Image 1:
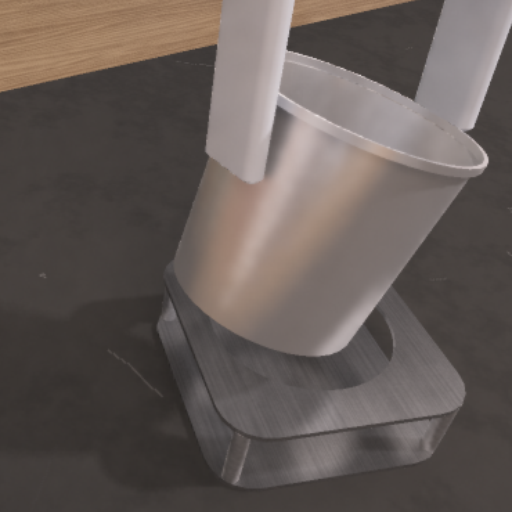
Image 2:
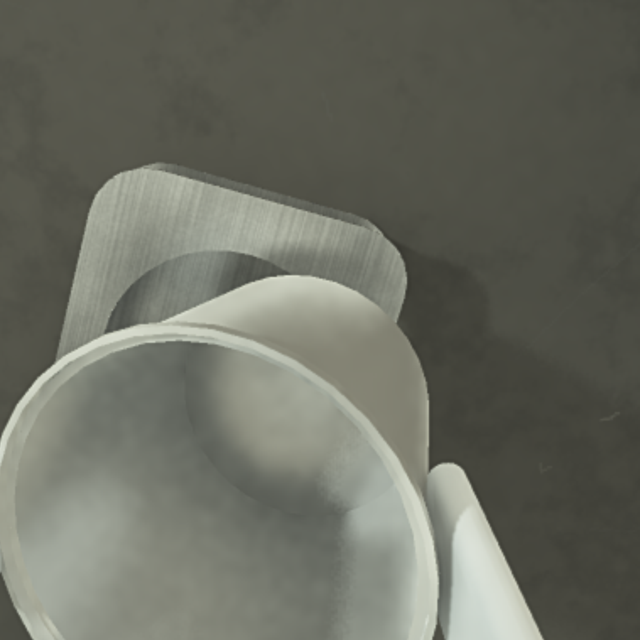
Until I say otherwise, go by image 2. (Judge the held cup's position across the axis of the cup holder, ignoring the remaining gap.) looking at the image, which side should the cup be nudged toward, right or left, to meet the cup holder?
left
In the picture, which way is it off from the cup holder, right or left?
right
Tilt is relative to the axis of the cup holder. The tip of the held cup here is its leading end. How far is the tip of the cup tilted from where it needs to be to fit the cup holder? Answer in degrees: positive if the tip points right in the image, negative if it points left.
+15.8°
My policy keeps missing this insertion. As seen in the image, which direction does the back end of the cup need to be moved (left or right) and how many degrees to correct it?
Right, 15.8 degrees
